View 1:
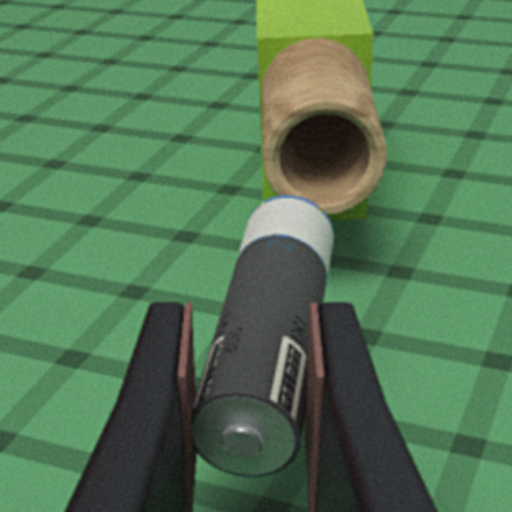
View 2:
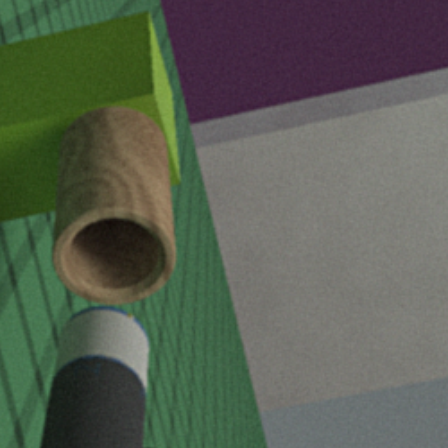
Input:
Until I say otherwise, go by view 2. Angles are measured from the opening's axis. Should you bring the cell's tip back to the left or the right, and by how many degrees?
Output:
The left, 4°

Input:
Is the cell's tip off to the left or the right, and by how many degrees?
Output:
The right, 4°

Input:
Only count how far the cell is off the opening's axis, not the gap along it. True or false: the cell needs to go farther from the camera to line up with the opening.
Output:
True

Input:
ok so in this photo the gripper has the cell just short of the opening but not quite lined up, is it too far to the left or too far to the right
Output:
too far to the left

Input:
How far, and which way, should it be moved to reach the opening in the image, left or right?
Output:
1.7 mm right

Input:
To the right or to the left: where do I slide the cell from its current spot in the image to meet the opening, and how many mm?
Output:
To the right, 1.7 mm

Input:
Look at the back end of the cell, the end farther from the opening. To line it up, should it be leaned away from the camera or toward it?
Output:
Away

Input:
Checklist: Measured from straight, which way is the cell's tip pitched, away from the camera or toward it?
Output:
The tip is pitched 8° away from the camera.

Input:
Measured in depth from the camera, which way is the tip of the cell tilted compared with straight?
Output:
Away from the camera
